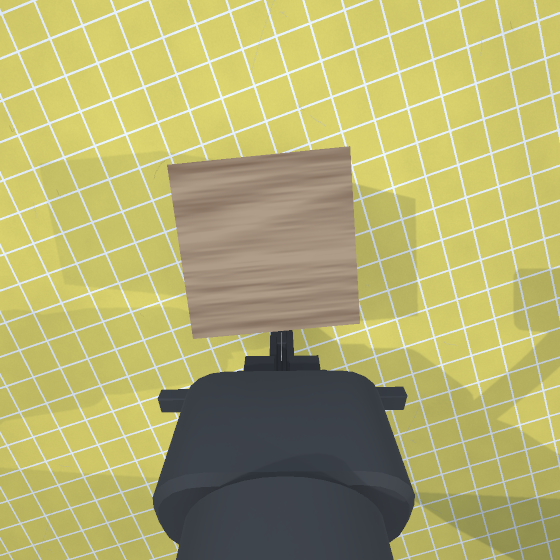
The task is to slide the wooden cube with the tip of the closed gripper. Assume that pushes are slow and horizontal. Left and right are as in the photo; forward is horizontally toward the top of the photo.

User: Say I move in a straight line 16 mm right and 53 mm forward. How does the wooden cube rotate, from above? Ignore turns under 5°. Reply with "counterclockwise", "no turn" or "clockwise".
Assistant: counterclockwise
